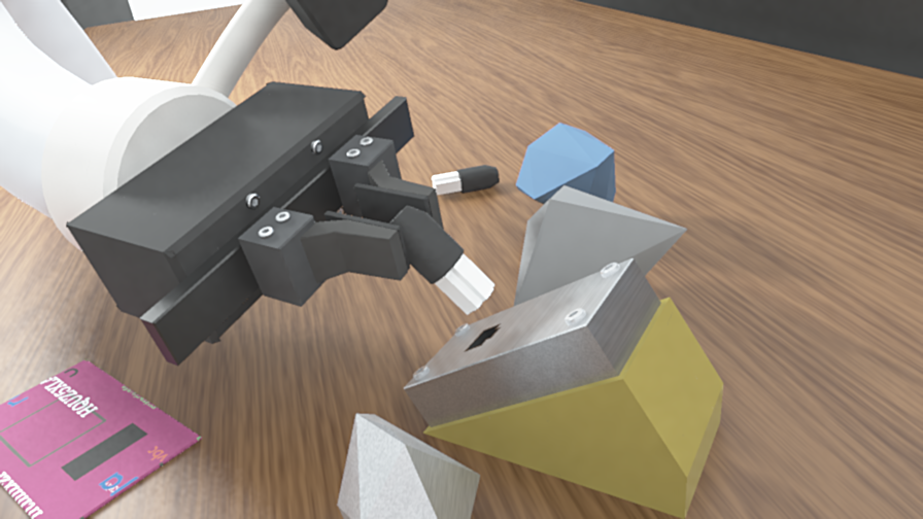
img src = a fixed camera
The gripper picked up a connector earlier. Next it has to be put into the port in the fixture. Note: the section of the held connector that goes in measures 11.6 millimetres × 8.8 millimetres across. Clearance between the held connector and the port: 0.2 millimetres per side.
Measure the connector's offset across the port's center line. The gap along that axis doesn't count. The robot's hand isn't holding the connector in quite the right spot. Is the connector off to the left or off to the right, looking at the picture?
It's off to the right.

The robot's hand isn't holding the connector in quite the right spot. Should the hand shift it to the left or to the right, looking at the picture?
It should shift it to the left.

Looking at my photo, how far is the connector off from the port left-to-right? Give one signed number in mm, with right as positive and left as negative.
+6.5 mm

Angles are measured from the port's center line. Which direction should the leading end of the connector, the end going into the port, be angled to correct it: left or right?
left

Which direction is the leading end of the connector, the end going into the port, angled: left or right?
right

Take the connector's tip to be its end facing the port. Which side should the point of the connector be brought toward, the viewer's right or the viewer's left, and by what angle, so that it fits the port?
The viewer's left, 12°
